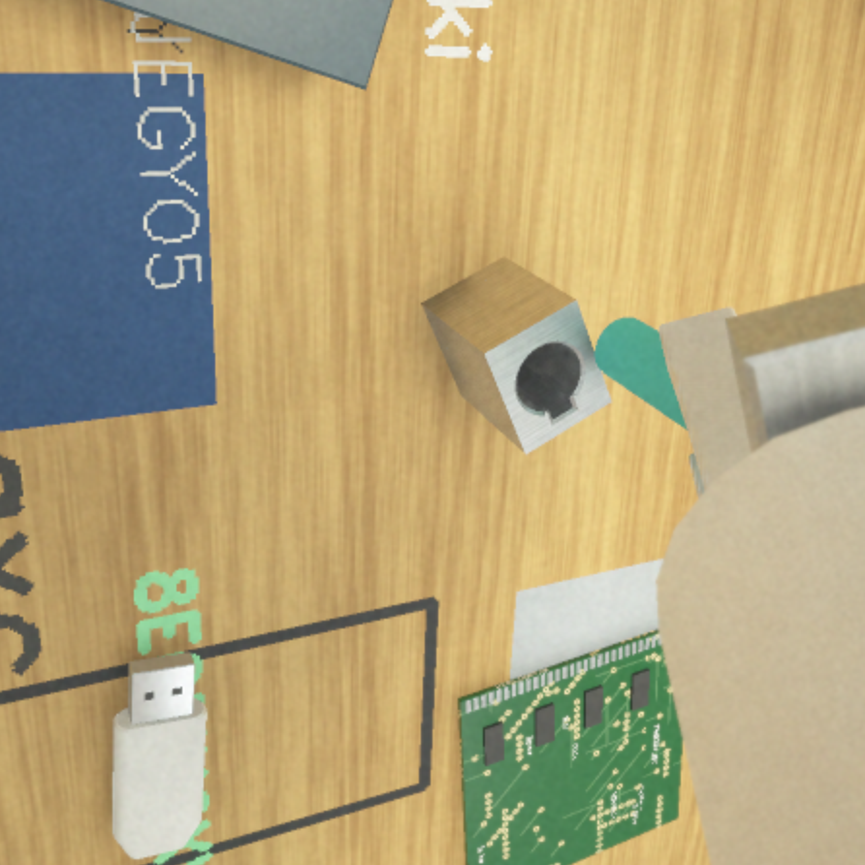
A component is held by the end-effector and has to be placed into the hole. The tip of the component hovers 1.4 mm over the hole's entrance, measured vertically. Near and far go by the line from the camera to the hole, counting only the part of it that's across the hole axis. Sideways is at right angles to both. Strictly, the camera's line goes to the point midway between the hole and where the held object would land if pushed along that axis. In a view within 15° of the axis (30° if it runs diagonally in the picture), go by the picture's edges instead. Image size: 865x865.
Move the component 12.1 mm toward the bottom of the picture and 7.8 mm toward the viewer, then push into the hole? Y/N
No. Roll the component 3.4° anticlockwise, as seen from its rear end. Then make that move, and guide it straight in.
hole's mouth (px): [550, 378]
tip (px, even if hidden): [620, 345]
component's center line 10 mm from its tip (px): [650, 365]
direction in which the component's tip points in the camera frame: [-0.43, -0.36, 0.83]
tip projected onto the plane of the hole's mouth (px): [616, 343]
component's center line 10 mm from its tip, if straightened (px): [650, 365]
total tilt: 0.0°
